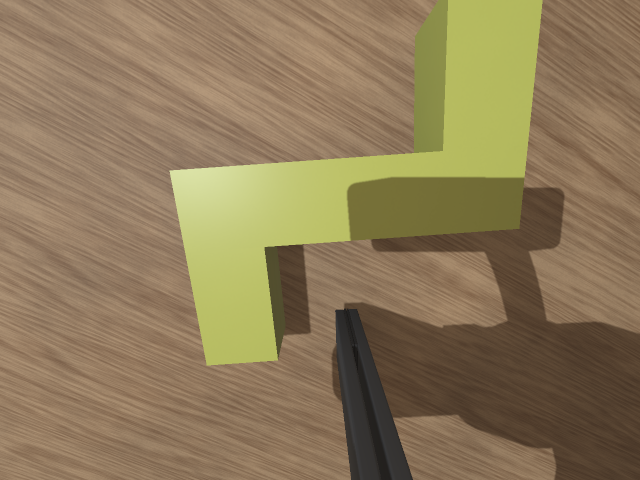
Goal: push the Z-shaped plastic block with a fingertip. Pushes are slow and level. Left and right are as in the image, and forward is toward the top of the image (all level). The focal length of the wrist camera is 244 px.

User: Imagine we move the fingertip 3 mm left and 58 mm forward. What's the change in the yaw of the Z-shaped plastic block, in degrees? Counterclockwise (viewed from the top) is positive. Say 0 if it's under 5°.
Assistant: 0

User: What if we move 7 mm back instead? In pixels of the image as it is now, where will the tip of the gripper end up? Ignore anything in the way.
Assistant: (346, 348)
